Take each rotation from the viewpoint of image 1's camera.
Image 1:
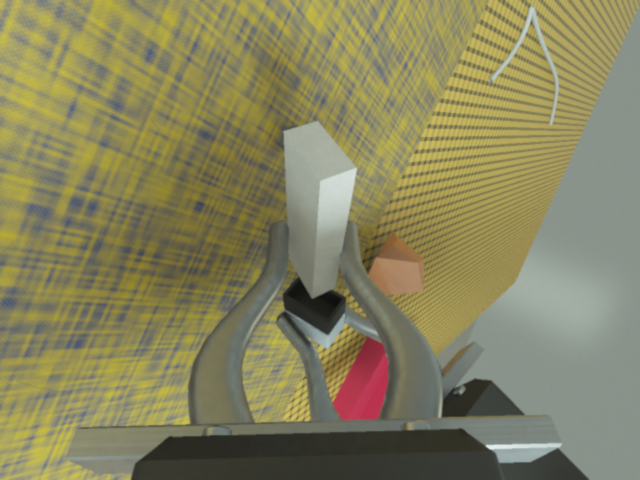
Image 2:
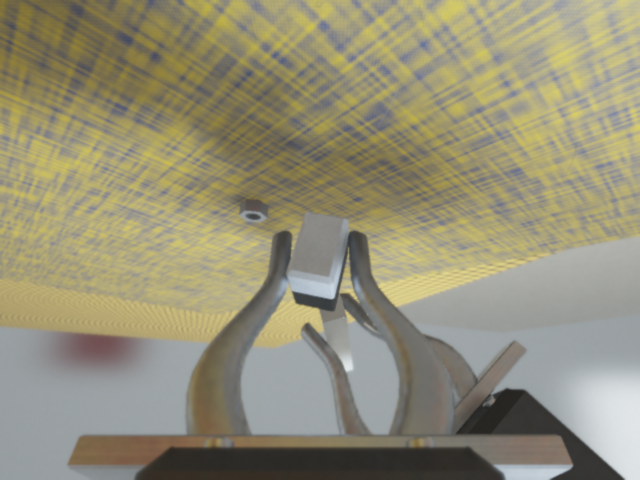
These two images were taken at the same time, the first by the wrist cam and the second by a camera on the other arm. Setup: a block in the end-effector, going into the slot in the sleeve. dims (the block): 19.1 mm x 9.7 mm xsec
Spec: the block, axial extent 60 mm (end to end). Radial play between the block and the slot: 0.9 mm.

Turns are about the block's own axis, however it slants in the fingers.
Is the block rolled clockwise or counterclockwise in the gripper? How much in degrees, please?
Counterclockwise, 27 degrees
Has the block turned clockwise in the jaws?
No
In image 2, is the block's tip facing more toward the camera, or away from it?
Toward
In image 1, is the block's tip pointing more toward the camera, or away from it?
Away
